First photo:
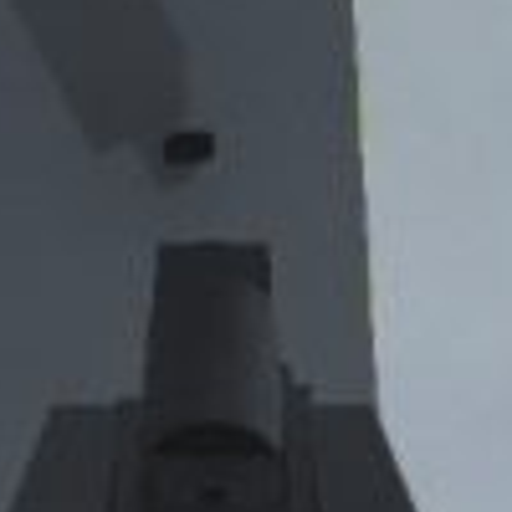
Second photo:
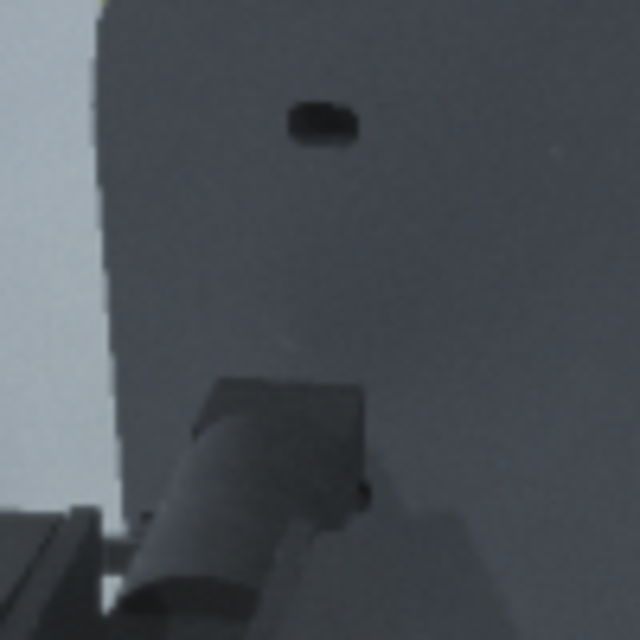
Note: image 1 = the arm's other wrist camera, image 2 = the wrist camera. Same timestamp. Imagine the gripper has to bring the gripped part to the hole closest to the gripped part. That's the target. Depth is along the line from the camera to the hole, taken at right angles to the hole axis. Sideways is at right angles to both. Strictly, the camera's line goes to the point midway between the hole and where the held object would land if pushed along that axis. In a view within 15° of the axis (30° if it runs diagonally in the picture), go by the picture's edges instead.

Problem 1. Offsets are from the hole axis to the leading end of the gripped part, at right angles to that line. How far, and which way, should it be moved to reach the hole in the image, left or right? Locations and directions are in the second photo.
0.8 mm right
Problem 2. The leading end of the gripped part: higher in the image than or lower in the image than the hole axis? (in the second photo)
higher
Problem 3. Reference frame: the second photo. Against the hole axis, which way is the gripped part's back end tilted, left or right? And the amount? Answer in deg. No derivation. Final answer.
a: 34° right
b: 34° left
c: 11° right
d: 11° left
c
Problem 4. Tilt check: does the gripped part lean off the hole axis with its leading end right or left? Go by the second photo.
left
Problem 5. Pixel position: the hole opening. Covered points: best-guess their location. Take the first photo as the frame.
(189, 147)
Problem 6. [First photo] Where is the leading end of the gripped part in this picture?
(213, 254)
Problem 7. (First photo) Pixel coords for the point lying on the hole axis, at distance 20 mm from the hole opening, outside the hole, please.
(229, 215)
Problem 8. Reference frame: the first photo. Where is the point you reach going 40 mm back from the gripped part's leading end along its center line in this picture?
(213, 450)
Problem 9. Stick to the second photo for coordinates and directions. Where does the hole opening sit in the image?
(338, 492)
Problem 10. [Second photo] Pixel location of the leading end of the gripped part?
(300, 400)
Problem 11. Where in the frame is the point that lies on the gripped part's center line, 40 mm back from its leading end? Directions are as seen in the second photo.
(214, 615)
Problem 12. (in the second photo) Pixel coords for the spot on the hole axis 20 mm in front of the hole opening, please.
(250, 594)
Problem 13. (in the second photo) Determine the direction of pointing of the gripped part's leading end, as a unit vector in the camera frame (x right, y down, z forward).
[0.01, -0.40, 0.92]
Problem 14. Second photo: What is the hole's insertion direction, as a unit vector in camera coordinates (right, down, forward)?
[0.20, -0.40, 0.89]
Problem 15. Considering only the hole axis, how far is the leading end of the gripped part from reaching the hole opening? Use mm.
4.9 mm
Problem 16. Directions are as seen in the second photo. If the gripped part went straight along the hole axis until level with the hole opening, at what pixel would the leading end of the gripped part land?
(321, 379)
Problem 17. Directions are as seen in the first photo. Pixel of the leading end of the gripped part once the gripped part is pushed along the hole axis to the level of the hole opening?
(203, 237)
